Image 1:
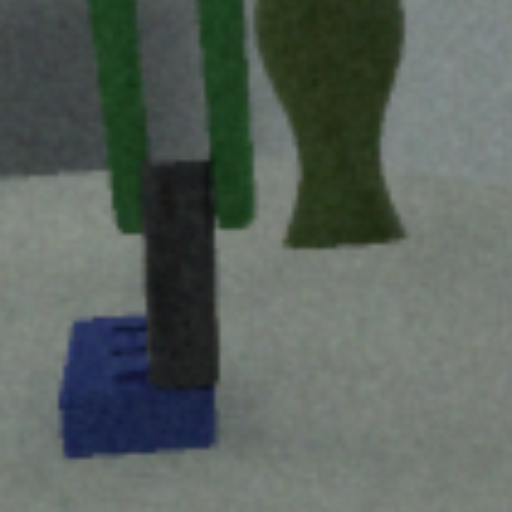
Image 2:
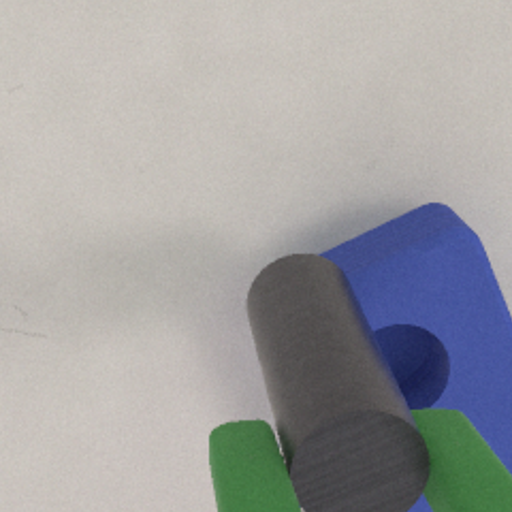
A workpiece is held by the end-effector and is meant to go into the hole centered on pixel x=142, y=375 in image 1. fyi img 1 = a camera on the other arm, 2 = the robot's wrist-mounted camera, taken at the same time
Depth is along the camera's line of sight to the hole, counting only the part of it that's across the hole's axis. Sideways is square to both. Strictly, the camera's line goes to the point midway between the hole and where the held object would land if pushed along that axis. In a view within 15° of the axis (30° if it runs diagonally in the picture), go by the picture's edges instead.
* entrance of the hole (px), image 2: (397, 373)
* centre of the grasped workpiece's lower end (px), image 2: (299, 303)
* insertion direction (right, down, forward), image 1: [0.08, 1.00, 0.05]
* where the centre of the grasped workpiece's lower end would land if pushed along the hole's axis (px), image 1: (184, 387)
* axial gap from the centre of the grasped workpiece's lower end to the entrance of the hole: 1 mm
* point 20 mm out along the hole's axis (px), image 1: (134, 269)
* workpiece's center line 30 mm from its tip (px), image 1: (178, 212)
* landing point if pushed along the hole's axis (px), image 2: (298, 300)

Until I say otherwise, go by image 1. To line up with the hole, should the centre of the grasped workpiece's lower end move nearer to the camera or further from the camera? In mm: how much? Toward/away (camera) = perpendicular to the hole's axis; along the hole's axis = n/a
further, 14 mm

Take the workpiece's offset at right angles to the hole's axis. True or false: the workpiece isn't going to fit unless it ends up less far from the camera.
False
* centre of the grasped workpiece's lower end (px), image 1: (184, 381)
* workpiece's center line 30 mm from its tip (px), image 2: (343, 425)
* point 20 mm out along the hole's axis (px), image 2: (441, 449)
